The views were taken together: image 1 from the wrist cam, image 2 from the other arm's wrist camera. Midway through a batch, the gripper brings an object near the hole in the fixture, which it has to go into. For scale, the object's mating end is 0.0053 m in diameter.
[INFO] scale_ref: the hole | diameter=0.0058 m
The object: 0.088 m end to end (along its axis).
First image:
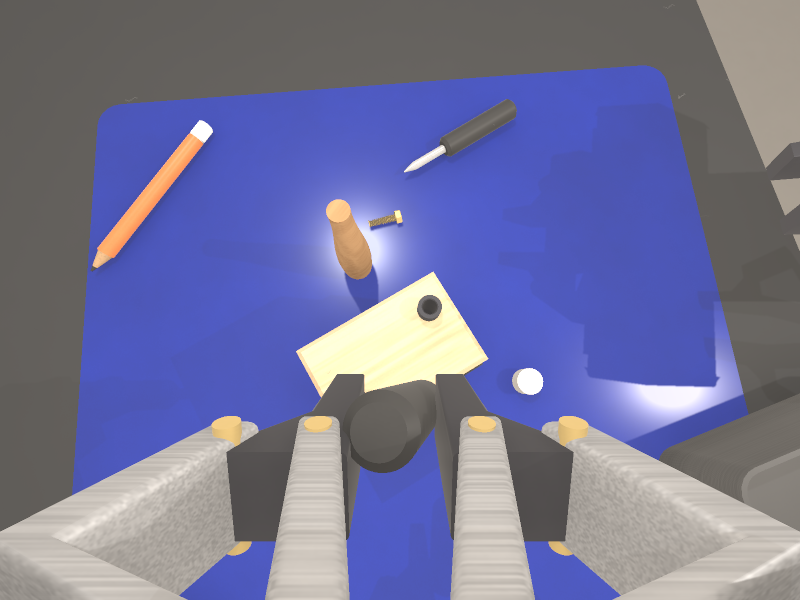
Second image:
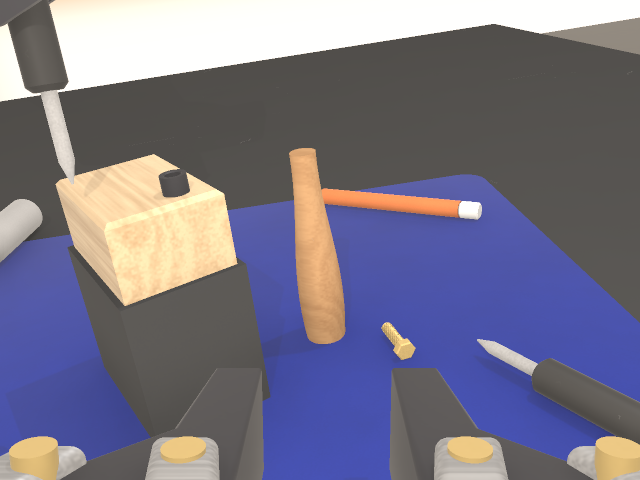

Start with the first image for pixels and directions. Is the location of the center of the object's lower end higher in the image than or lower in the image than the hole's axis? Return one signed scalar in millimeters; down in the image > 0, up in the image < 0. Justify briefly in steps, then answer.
Tip at (433, 395), hole at (429, 306)
Gap along the axis ≈ 1.0 mm
Pushed straight in, it lands at (433, 395)
Its miss has a component of 88.9 px down in the image
Scale that way ≈ 2.61 px/mm
Offset = 88.9 / 2.61 = 34.1 mm
Final answer: 34.1
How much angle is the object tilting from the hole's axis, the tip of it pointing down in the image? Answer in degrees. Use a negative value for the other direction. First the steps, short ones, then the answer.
Tip at (433, 395)
50 mm back along its center line: (413, 409)
If it were straight, that would be at (449, 401)
The difference has a component of 8.0 px down in the image
At about 4.04 px/mm, that's 8.0 / 4.04 = 2.0 mm
Its upper end leans asin(2.0 / 50) = 2° that way, so its tip points up in the image
Final answer: -2
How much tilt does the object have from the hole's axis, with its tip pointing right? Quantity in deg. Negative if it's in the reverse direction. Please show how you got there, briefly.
Tip at (433, 395)
50 mm back along its center line: (413, 409)
If it were straight, that would be at (449, 401)
The difference has a component of 36.1 px left
At about 3.91 px/mm, that's 36.1 / 3.91 = 9.2 mm
Its upper end leans asin(9.2 / 50) = 11° that way, so its tip points right
Final answer: 11
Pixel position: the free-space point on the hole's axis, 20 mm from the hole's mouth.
(434, 295)
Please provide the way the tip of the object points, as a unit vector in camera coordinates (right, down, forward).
[0.18, 0.16, 0.97]
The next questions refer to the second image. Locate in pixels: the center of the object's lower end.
(72, 184)
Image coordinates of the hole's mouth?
(172, 173)
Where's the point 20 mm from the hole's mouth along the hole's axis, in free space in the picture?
(159, 117)
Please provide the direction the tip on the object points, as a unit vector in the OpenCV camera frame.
[0.16, 0.95, 0.25]
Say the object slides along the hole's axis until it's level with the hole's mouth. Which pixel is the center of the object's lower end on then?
(73, 186)
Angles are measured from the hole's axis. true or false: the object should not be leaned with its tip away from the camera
false
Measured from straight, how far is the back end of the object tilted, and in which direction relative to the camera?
11°, away from the camera
